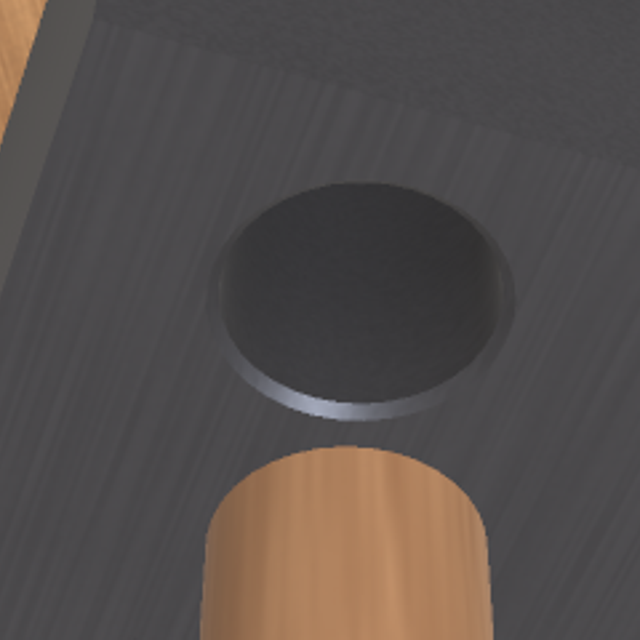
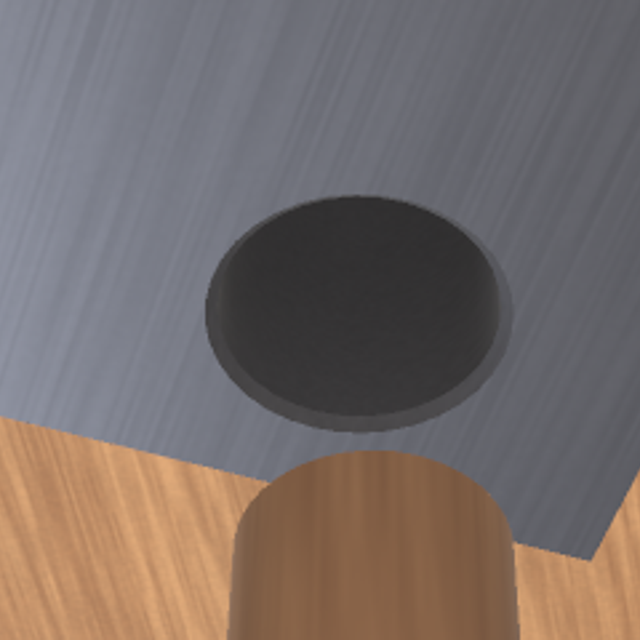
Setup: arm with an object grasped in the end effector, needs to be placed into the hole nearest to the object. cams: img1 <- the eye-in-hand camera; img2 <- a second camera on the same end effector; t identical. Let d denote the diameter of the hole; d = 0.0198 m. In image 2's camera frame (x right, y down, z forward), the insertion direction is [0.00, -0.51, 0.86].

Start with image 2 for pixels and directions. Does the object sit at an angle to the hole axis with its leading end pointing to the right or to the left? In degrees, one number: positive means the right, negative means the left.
0
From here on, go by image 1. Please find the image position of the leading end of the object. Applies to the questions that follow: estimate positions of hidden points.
x=346, y=531
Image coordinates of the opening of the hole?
x=360, y=304
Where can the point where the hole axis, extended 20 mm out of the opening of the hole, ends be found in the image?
x=362, y=515
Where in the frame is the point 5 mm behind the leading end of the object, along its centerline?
x=346, y=592
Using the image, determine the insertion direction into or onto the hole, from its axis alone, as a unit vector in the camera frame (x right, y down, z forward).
[0.00, -0.51, 0.86]
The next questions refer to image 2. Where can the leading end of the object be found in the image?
x=373, y=534
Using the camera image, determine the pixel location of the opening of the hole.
x=359, y=317
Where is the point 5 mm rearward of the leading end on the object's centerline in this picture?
x=373, y=596
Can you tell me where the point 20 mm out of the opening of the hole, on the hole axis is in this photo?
x=357, y=529
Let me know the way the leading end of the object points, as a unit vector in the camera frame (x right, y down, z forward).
[0.00, -0.51, 0.86]
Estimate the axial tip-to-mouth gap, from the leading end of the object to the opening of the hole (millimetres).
20.9
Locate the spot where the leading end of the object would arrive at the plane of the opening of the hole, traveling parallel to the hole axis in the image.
x=373, y=312
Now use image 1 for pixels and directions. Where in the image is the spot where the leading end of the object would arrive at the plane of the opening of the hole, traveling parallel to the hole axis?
x=346, y=309
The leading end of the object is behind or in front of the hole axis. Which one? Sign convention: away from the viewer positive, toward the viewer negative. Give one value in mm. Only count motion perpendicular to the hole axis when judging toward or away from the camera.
0.5
